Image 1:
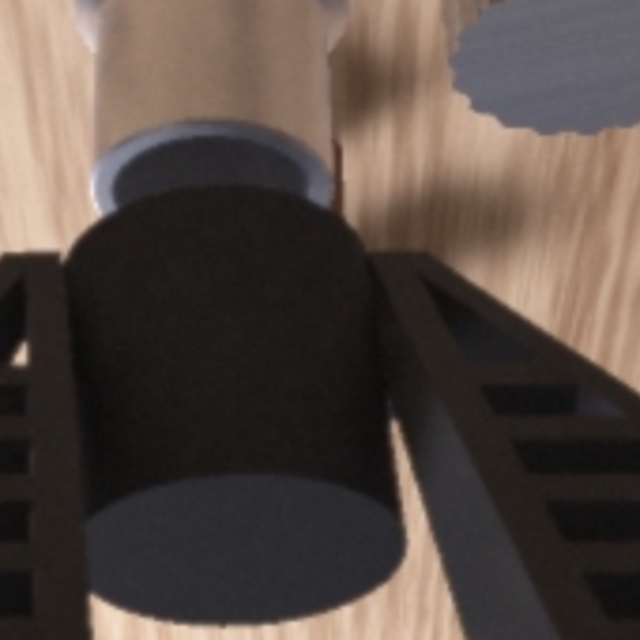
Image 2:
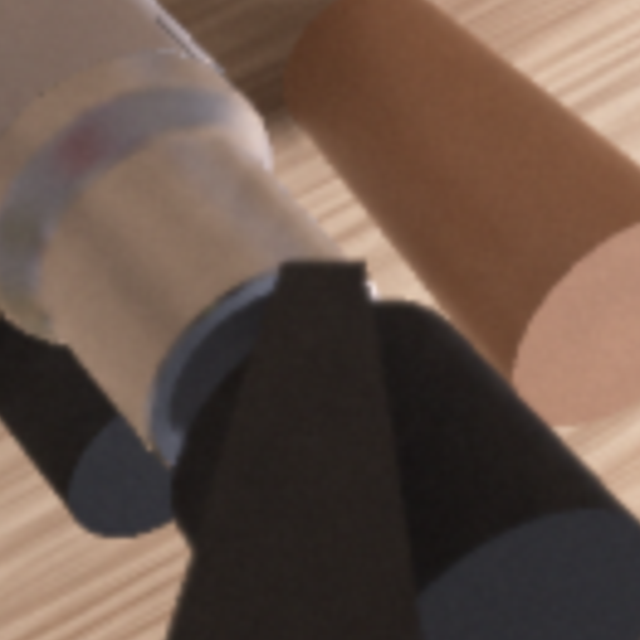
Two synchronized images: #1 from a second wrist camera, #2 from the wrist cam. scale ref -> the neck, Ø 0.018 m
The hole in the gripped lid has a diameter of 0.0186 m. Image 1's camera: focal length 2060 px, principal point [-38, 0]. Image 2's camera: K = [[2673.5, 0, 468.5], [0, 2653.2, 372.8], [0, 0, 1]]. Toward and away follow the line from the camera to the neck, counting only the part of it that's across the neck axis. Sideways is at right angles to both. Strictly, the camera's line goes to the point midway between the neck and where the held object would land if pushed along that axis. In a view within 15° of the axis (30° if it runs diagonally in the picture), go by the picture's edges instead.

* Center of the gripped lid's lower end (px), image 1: [213, 270]
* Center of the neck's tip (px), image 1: [211, 194]
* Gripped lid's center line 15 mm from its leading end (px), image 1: [229, 458]
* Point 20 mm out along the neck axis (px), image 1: [212, 438]
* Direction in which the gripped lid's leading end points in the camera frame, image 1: [0.01, -0.75, 0.66]
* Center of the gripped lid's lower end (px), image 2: [321, 436]
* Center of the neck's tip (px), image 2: [268, 373]
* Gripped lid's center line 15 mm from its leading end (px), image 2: [447, 582]
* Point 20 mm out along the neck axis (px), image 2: [438, 572]
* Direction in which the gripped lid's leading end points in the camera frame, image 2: [-0.54, -0.57, 0.62]
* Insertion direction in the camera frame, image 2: [-0.56, -0.61, 0.56]
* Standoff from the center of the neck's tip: 6.7 mm
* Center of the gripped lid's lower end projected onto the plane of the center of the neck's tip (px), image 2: [267, 372]
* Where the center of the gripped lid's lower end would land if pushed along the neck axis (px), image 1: [212, 193]
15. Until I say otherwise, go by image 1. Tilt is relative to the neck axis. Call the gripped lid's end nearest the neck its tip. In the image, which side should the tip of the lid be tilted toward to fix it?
Right
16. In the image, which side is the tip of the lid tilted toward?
Left
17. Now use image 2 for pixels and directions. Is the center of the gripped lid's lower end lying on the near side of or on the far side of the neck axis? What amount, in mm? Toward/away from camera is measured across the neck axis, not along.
0.1 mm to the near side
